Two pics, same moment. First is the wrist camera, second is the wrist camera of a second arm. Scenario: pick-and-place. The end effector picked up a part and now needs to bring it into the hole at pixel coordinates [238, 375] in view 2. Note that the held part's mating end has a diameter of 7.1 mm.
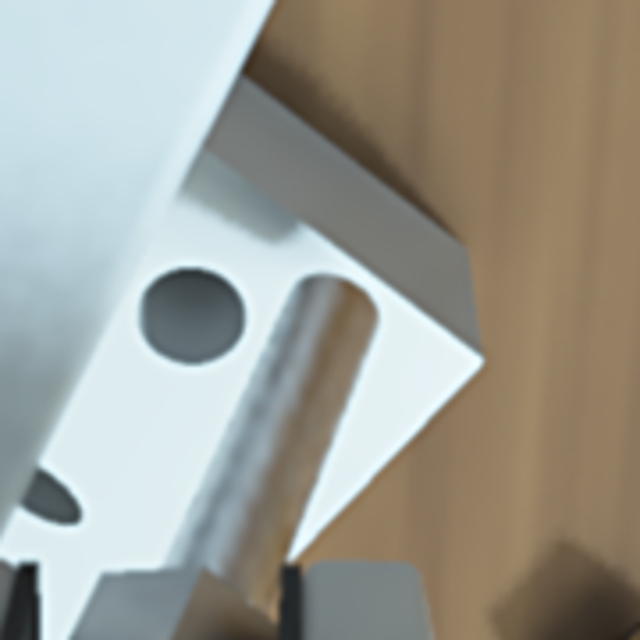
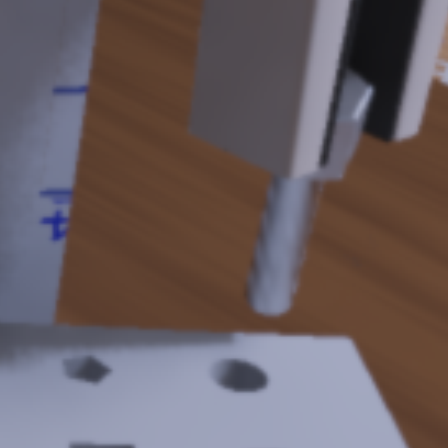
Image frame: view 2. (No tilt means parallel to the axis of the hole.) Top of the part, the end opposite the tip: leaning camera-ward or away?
Camera-ward
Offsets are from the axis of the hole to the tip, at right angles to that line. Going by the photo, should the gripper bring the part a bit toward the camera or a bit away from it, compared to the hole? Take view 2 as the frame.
A bit toward the camera, 11.9 mm.
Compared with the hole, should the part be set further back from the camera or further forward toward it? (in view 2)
Further forward
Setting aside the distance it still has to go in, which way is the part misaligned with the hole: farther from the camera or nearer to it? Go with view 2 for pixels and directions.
Farther
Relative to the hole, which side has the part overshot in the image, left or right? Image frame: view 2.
Right
